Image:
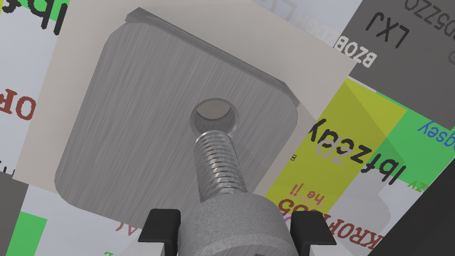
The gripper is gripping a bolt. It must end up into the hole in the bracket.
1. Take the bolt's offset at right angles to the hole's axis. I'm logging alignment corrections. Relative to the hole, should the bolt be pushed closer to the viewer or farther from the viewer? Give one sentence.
It should be pushed closer to the viewer.
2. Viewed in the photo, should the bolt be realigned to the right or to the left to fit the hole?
Right
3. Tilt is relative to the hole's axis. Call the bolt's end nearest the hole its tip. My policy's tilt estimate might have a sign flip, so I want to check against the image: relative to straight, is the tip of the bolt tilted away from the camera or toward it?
The tip is tilted toward the camera.
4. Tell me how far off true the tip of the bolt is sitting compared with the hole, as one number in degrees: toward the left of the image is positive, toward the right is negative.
4°
